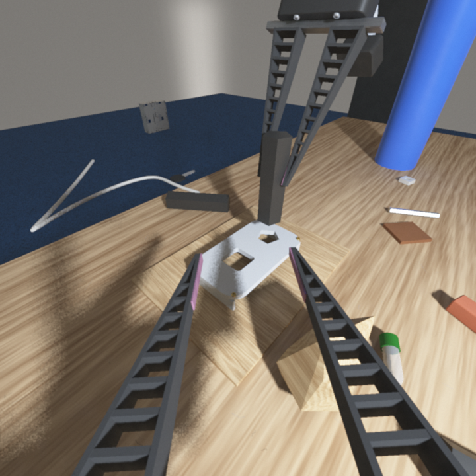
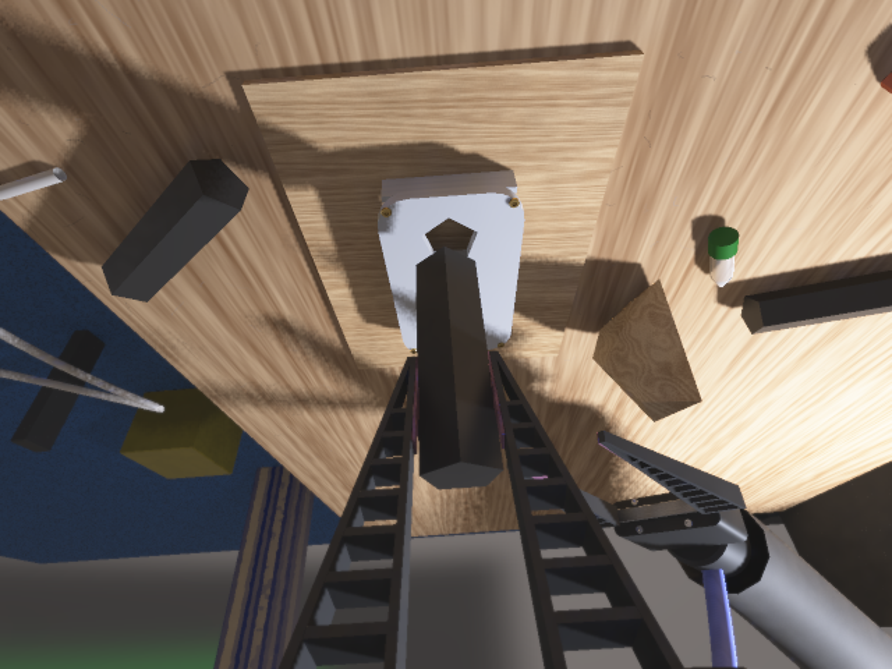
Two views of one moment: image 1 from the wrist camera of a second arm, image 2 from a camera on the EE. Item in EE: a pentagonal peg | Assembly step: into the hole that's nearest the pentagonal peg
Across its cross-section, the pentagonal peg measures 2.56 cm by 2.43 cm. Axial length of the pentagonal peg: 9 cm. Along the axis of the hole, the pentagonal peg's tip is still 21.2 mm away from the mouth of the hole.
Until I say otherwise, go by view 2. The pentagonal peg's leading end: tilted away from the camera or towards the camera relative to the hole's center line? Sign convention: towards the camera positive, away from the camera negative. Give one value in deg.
0
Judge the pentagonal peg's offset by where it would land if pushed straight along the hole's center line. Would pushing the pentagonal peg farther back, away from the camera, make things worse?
No
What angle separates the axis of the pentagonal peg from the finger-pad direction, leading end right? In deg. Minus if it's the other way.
0
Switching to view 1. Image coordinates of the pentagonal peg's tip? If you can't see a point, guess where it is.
(268, 219)
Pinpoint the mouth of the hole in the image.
(267, 236)
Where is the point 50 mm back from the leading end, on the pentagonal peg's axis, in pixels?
(273, 177)
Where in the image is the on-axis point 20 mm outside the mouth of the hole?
(269, 222)
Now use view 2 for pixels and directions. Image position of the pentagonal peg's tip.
(446, 269)
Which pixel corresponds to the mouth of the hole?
(450, 241)
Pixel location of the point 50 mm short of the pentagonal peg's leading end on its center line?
(453, 366)
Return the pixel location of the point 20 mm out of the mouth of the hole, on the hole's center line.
(452, 271)
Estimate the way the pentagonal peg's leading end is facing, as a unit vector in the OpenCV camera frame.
[-0.05, -0.80, 0.60]
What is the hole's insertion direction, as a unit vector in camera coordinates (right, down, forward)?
[-0.05, -0.80, 0.59]
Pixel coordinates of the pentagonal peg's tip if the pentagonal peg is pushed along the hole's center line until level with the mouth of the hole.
(443, 237)
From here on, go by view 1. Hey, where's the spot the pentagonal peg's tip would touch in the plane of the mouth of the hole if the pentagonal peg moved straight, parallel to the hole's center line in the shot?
(267, 234)
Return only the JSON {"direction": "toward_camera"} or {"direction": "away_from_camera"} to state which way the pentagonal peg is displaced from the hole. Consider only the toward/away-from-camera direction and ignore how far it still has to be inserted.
{"direction": "away_from_camera"}
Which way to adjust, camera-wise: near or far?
Near.
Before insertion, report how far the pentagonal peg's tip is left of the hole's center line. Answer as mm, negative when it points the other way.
0.8
